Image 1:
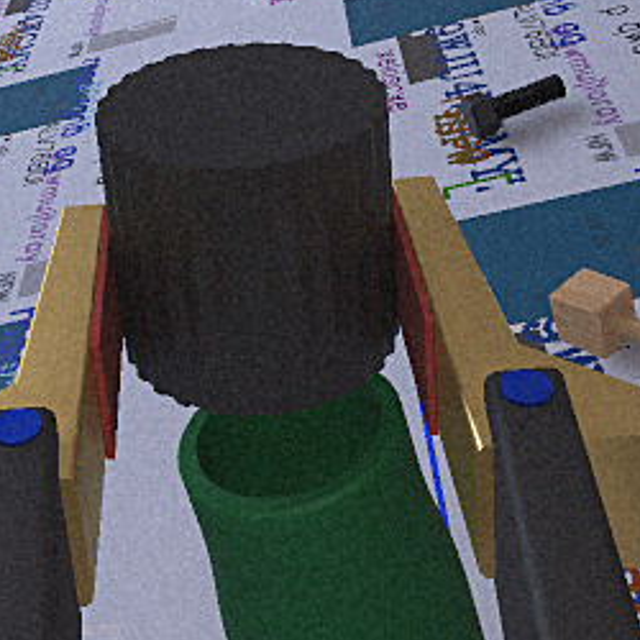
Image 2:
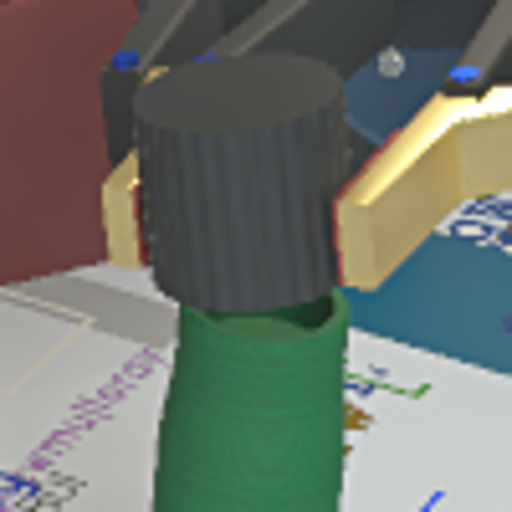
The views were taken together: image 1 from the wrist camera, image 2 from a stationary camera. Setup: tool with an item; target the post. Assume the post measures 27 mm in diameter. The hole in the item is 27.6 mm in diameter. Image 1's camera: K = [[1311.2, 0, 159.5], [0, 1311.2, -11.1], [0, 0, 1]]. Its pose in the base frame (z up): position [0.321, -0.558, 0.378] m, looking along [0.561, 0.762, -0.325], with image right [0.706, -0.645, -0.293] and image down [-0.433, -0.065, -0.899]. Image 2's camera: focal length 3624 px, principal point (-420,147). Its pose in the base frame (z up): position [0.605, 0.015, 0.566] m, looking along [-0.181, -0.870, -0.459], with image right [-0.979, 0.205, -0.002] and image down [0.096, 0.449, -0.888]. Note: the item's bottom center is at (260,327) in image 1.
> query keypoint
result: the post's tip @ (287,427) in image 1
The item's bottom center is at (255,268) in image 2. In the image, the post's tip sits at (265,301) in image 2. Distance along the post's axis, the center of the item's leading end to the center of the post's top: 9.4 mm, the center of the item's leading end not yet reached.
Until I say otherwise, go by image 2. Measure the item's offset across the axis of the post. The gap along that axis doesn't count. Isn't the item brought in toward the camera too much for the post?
Yes
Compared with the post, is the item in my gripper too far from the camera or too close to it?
It's too close to the camera.
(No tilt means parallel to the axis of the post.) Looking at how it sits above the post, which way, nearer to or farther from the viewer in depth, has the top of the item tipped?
Away from the viewer
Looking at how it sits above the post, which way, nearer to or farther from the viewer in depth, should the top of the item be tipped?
Toward the viewer
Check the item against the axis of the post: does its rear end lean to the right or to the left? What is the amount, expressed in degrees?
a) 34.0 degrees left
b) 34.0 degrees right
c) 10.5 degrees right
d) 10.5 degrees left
d
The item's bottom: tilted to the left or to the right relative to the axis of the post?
Right
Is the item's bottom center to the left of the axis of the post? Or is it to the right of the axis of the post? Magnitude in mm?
Left, 2.0 mm
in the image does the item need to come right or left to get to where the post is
right
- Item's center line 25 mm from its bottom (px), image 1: (243,139)
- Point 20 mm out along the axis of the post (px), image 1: (240,285)
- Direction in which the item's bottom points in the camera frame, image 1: [0.10, 0.93, 0.34]
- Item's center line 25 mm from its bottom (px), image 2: (239,121)
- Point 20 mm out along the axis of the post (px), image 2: (276,190)
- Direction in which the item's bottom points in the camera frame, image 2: [0.17, 0.92, 0.36]
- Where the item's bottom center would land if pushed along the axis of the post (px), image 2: (250,319)
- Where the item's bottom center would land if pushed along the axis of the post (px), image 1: (281,391)
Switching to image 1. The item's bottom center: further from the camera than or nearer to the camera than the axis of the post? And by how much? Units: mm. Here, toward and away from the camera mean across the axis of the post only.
Further, 6.8 mm
